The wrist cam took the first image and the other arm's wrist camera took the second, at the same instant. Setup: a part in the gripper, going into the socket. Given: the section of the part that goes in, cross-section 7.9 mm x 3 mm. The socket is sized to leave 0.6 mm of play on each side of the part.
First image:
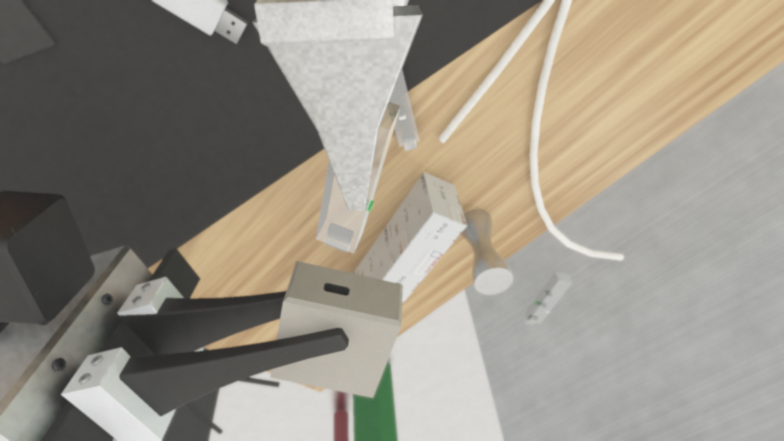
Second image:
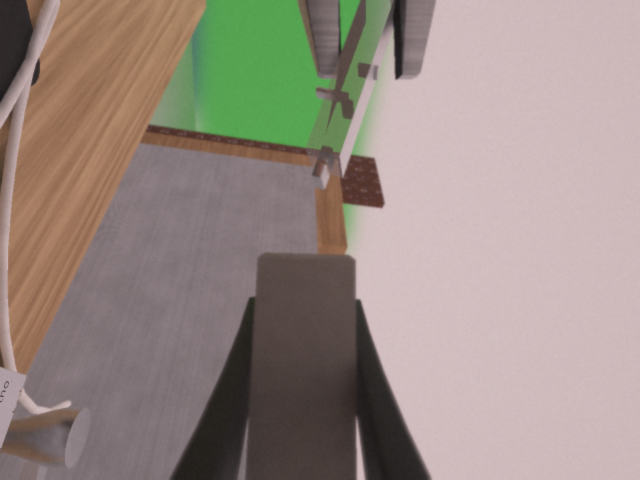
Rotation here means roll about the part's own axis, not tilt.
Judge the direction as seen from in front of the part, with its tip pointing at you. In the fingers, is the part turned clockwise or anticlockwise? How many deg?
14° anticlockwise

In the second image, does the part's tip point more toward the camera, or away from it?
Toward

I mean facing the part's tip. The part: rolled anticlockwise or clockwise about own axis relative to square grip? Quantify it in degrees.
14° anticlockwise

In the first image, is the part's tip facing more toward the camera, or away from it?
Away

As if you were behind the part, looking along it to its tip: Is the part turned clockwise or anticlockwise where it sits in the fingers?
Clockwise
